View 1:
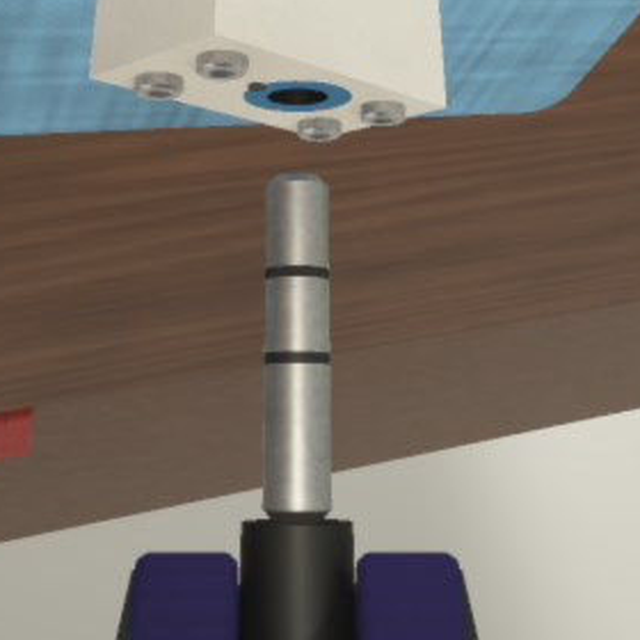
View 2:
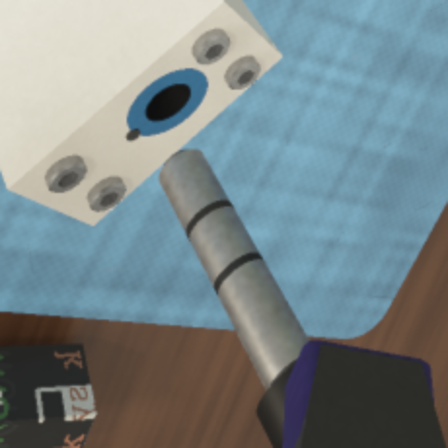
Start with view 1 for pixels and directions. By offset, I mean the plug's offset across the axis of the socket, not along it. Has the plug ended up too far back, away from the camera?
No
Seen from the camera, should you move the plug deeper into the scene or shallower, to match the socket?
Deeper
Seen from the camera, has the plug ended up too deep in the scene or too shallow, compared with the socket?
Too shallow
